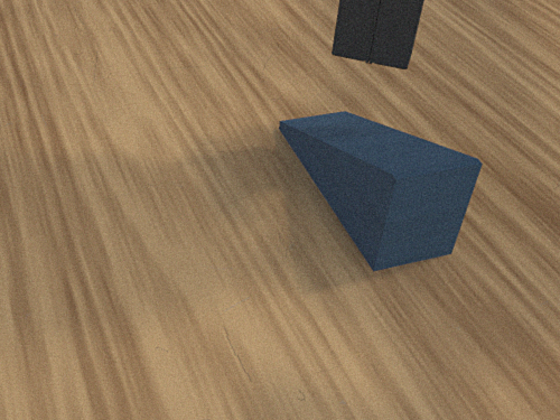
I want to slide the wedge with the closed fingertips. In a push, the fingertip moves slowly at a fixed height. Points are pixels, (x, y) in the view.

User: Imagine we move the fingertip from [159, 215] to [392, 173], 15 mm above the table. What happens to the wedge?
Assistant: It slides, and turns counterclockwise by about 35° (seen from above).
